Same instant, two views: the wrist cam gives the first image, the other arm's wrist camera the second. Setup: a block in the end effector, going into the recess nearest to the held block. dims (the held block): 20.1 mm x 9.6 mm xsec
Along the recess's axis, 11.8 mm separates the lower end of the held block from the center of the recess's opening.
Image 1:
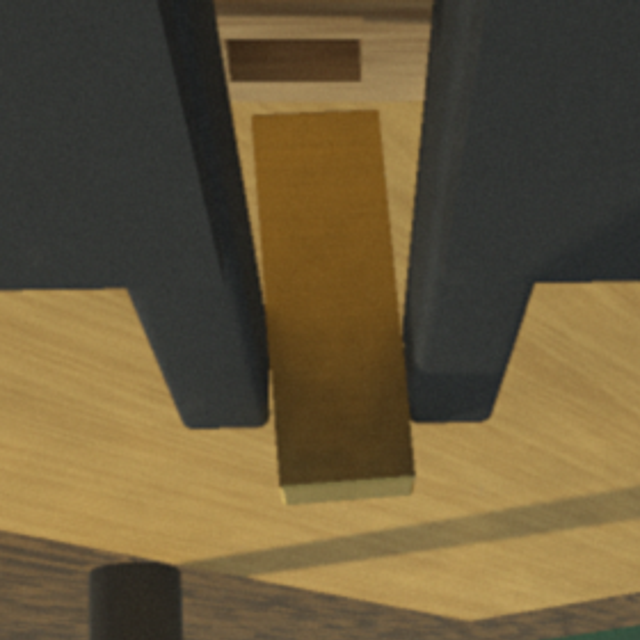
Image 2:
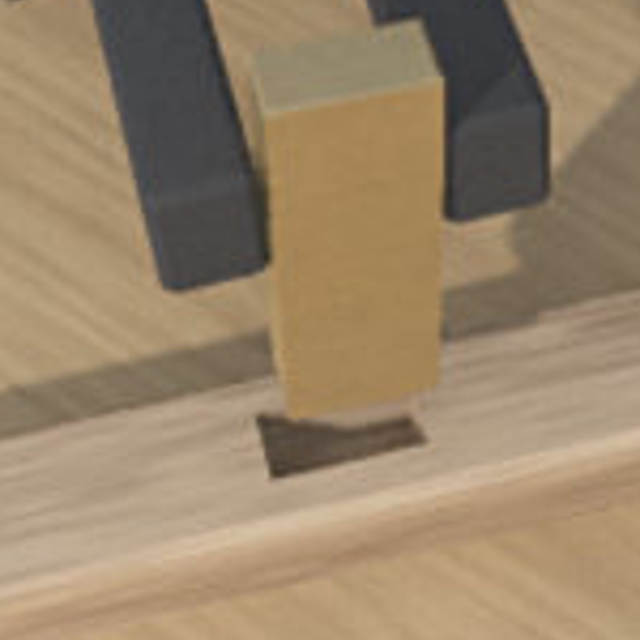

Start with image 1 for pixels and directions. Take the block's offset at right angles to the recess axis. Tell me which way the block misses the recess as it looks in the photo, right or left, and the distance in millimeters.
Right, 2.8 millimeters

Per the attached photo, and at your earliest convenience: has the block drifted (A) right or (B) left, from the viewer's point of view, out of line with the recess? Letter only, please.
A

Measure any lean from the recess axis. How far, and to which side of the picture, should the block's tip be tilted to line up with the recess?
2° to the right

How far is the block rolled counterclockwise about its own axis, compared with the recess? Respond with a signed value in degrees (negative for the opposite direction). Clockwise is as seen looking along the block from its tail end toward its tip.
1
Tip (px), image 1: (315, 126)
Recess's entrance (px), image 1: (295, 61)
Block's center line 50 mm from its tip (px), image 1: (341, 420)
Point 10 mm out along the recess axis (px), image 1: (297, 116)
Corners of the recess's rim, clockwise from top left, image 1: (224, 39), (362, 39), (361, 82), (230, 82)
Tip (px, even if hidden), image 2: (356, 377)
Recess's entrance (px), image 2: (340, 428)
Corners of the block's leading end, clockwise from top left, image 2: (279, 367), (417, 336), (434, 387), (293, 419)
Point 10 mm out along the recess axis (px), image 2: (336, 387)
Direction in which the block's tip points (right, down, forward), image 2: [-0.02, 0.62, 0.79]
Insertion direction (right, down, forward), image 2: [0.02, 0.62, 0.79]
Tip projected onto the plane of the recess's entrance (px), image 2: (361, 425)
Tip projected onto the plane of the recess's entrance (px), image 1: (312, 62)
